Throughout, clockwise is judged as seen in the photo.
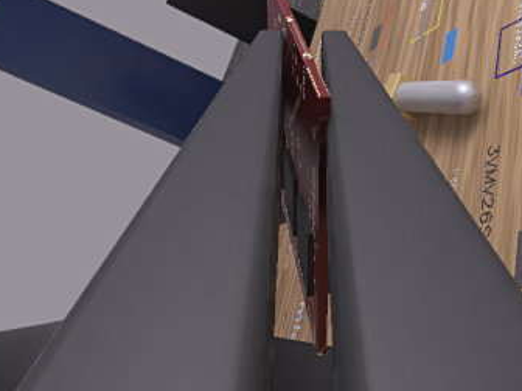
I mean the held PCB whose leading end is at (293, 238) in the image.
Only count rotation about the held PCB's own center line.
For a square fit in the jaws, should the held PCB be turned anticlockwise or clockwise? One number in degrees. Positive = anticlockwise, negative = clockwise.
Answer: -10

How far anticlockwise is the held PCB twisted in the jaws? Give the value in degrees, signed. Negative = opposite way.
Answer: 10
